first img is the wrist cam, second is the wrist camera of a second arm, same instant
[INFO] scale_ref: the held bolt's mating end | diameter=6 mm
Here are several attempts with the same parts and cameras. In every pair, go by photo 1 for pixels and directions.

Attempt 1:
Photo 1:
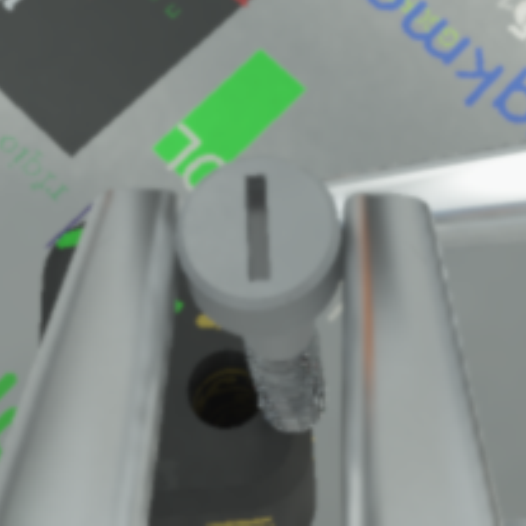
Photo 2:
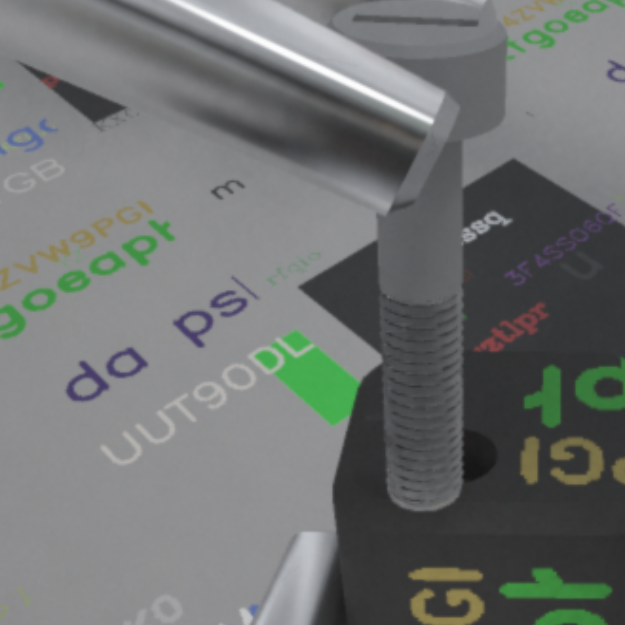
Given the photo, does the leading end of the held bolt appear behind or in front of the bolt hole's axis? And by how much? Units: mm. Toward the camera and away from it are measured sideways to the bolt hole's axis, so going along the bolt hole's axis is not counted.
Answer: 2.6 mm in front

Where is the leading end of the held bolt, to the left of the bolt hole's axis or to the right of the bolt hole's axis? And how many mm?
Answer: 5.8 mm right

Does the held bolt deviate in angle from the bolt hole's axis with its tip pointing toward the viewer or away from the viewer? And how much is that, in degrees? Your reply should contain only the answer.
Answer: 2 degrees toward

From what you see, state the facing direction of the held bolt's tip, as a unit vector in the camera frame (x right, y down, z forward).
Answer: [0.05, 0.58, 0.81]

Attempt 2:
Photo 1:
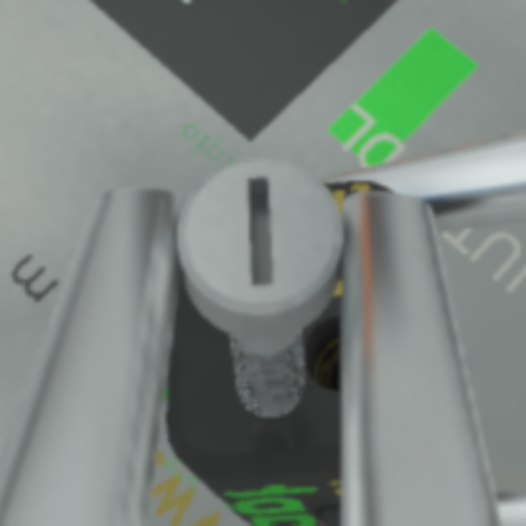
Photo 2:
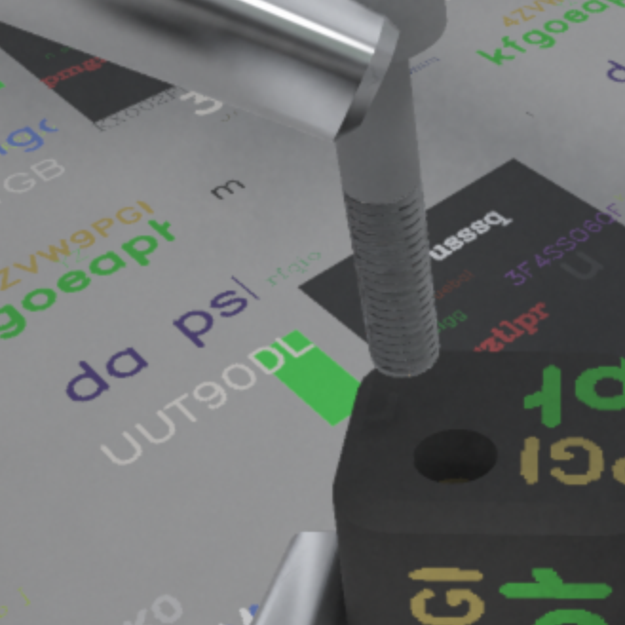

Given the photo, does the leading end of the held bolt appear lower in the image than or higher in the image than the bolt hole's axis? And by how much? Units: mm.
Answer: 4.6 mm lower

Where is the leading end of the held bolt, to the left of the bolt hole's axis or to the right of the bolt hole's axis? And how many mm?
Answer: 5.2 mm left

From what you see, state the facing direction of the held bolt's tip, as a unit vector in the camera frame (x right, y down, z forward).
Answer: [-0.01, 0.55, 0.84]

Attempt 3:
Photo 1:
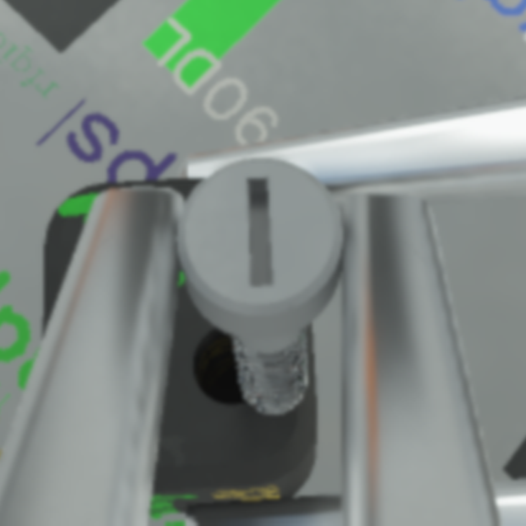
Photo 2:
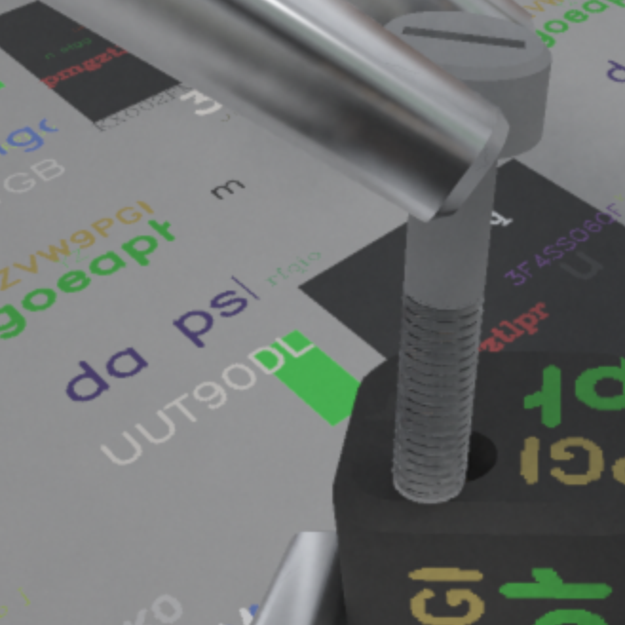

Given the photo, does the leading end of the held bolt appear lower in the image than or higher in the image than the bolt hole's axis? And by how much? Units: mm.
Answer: 1.6 mm lower

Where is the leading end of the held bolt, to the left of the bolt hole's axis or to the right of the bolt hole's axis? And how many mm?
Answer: 3.8 mm right

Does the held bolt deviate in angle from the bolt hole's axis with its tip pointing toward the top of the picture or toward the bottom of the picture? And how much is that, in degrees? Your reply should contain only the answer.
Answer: 6 degrees down

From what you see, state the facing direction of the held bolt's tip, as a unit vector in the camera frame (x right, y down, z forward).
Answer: [0.00, 0.54, 0.84]

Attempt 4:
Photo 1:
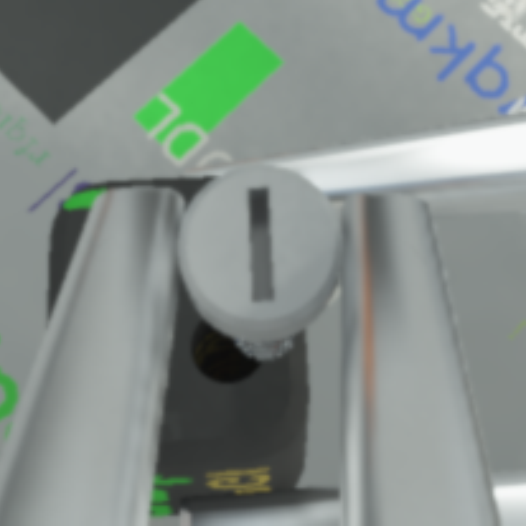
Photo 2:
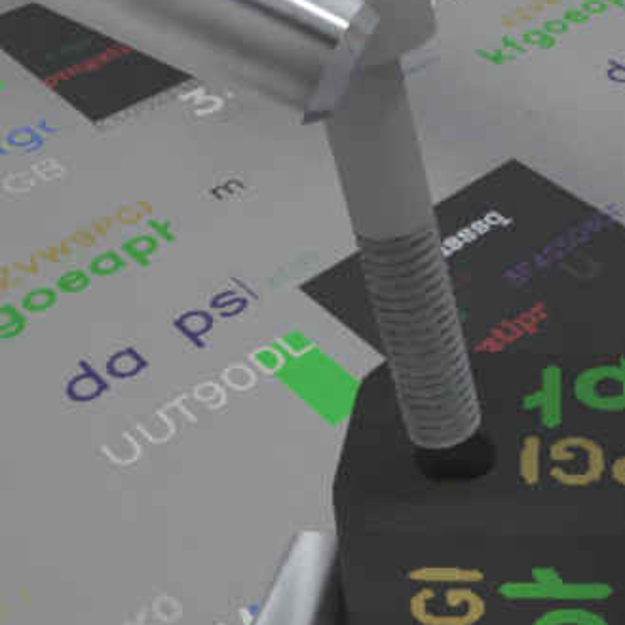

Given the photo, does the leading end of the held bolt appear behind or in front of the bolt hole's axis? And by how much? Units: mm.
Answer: 0.4 mm in front

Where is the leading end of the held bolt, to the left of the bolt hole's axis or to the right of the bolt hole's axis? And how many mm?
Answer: 3.5 mm right

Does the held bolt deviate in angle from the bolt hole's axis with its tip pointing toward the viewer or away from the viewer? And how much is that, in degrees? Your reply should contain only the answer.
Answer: 9 degrees away

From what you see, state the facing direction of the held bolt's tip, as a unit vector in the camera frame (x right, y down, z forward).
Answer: [-0.02, 0.40, 0.91]

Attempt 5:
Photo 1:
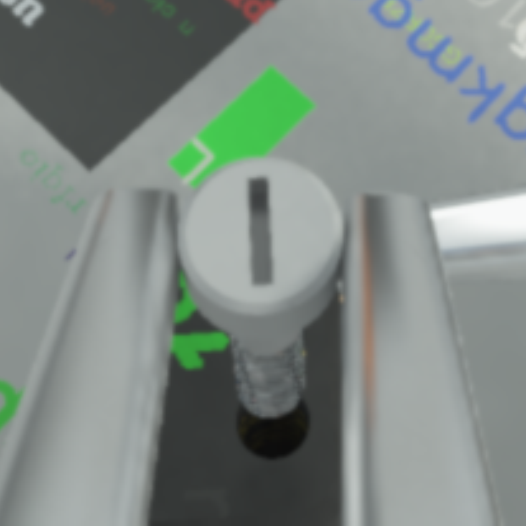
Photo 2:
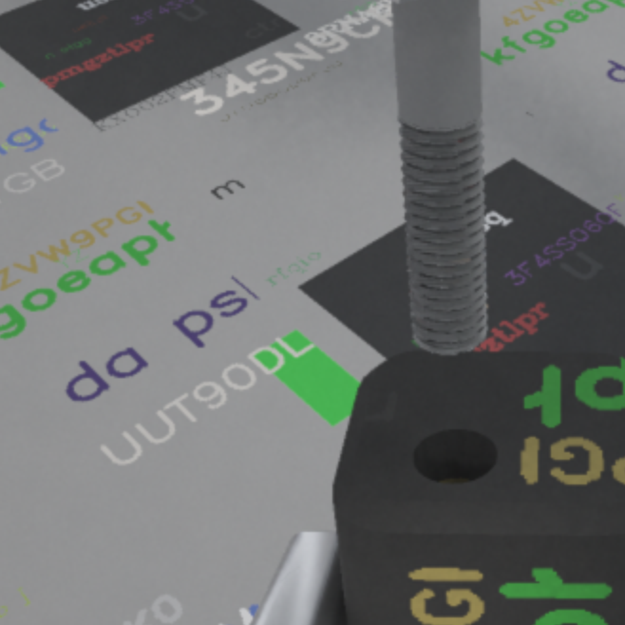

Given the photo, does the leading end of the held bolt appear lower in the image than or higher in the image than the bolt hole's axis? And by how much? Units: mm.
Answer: 0.0 mm

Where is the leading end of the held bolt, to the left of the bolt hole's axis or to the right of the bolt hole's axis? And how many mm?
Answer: 0.0 mm

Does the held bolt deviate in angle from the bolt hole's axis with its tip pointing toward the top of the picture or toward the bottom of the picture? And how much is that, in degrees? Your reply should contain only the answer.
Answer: 0 degrees

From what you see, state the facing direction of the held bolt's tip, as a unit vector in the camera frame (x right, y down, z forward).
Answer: [-0.01, 0.55, 0.84]

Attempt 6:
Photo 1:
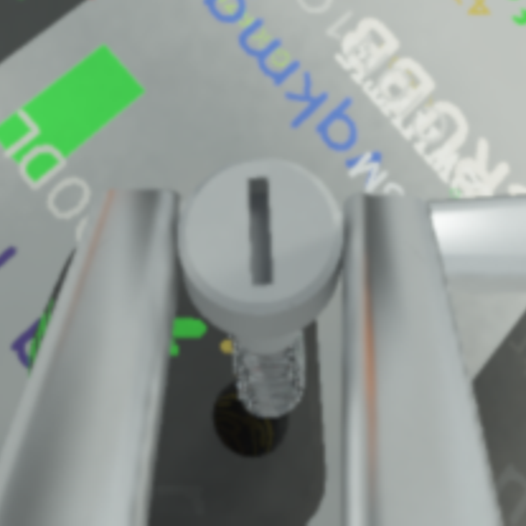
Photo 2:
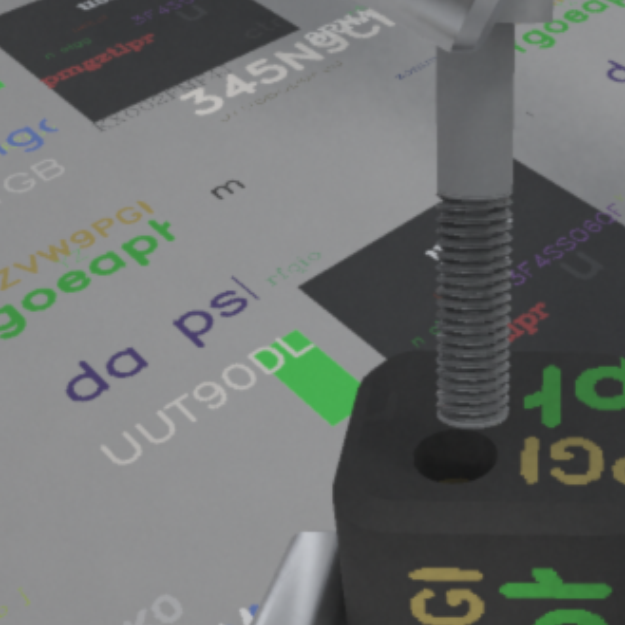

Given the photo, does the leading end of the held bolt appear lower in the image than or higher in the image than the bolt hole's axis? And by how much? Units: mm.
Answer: 1.7 mm higher

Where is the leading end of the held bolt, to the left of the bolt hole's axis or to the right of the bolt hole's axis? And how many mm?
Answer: 0.5 mm right

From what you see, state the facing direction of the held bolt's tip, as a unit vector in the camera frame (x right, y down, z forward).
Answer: [-0.01, 0.55, 0.84]
